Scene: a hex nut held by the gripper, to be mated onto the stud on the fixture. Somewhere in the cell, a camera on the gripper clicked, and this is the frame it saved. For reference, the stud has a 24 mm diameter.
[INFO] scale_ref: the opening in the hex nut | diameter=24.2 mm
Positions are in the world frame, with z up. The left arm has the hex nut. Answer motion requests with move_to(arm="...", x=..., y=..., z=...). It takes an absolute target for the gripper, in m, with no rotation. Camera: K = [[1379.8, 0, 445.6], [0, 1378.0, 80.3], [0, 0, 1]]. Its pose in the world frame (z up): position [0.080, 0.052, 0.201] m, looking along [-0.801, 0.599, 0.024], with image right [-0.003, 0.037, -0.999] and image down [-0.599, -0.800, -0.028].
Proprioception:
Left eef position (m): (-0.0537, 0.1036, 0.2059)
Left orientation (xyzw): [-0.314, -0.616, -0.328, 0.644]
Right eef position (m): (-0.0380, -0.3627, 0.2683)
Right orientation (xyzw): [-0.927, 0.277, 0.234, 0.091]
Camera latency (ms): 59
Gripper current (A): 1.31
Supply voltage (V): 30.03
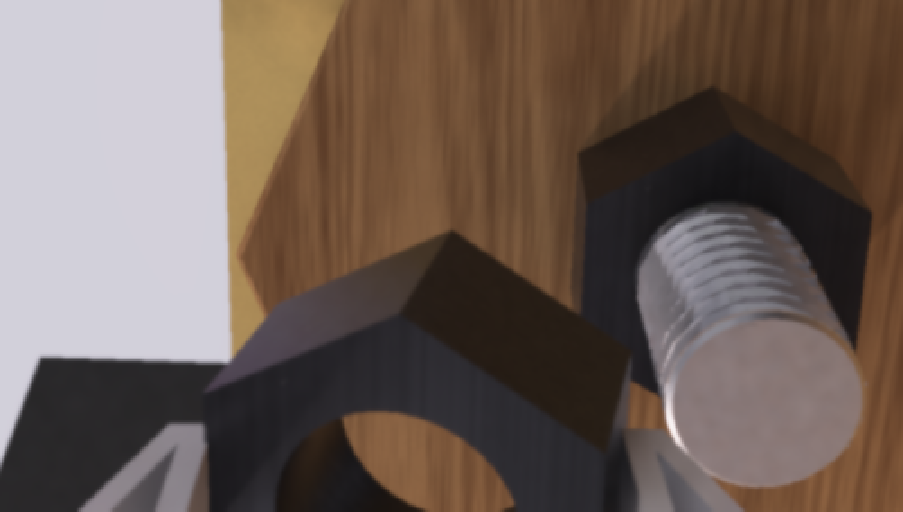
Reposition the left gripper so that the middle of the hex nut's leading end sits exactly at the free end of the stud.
move_to(arm="left", x=-0.0623, y=0.1103, z=0.1694)
